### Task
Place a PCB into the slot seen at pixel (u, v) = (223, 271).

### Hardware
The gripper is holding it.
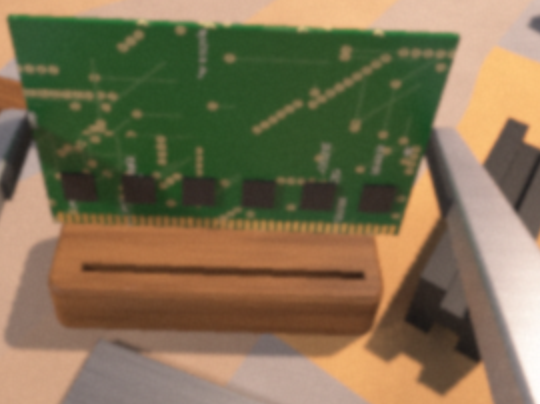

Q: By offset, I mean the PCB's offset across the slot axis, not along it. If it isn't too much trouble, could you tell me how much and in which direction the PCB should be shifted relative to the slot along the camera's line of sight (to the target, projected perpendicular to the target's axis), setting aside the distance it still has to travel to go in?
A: 15.5 mm away from the camera
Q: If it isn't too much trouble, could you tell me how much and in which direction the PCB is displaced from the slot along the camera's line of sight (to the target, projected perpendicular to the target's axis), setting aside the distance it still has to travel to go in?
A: 15.5 mm toward the camera
